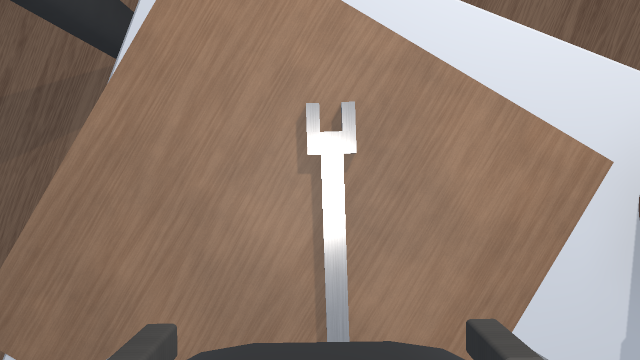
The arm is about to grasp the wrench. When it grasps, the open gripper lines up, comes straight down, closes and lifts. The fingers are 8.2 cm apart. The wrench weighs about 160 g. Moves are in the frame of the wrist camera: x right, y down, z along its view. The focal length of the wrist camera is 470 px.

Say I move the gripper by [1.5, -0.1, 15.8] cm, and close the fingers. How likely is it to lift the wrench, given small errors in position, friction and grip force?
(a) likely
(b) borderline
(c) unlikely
b

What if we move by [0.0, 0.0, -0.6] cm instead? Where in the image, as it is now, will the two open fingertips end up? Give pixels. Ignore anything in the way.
[171, 347] and [472, 343]
